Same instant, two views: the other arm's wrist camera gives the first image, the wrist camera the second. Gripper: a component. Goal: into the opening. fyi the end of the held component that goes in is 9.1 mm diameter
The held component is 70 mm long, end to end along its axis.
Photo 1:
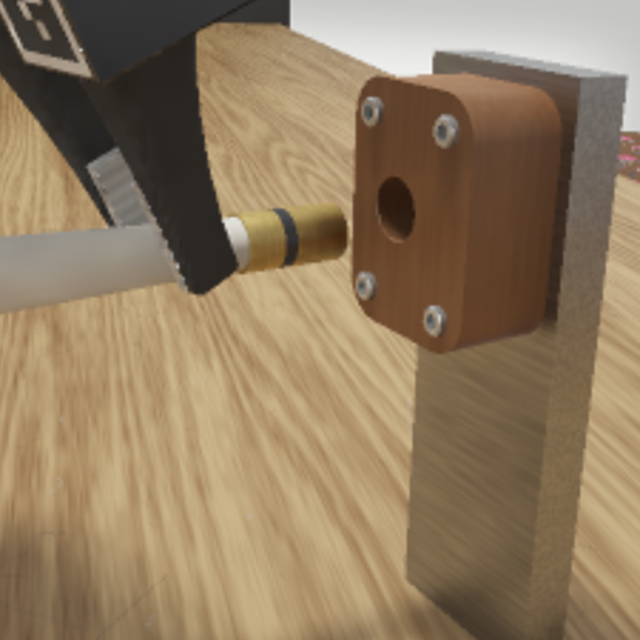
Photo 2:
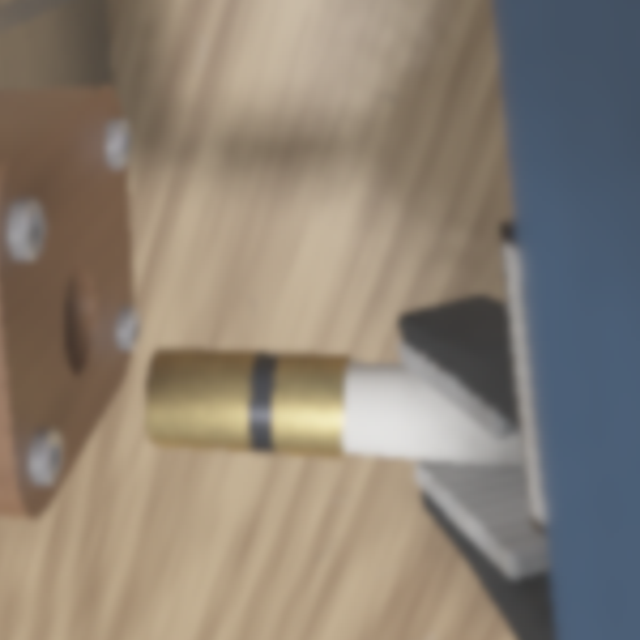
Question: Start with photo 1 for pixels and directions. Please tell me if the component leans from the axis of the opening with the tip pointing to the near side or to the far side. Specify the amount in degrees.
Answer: 0°

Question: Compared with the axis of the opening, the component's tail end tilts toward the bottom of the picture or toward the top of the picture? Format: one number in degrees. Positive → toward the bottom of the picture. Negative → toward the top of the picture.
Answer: 0

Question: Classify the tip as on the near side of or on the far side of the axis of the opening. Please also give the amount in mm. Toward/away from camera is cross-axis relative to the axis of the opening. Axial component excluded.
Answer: Far side, 10.5 mm
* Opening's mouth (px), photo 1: (395, 209)
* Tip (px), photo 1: (334, 230)
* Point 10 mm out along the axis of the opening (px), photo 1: (340, 216)
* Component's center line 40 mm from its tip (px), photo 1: (85, 264)
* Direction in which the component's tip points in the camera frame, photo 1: [0.79, -0.16, 0.59]
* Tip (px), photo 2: (154, 396)
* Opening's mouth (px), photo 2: (80, 318)
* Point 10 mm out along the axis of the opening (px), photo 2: (194, 322)
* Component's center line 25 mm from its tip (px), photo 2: (444, 411)
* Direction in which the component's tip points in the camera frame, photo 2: [-0.94, -0.04, 0.34]
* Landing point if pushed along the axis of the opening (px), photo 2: (101, 393)
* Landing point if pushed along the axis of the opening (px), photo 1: (360, 227)
